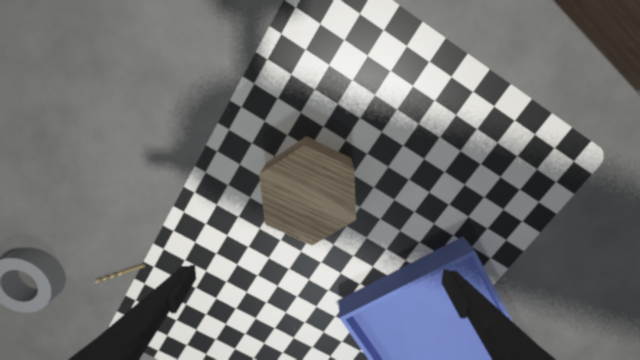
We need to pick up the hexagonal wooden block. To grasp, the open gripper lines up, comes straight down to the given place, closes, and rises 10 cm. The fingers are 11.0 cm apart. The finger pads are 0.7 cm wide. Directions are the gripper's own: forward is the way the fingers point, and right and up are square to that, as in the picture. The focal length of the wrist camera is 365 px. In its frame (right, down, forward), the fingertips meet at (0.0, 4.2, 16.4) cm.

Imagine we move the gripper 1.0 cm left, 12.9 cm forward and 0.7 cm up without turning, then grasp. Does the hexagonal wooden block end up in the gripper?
Yes.
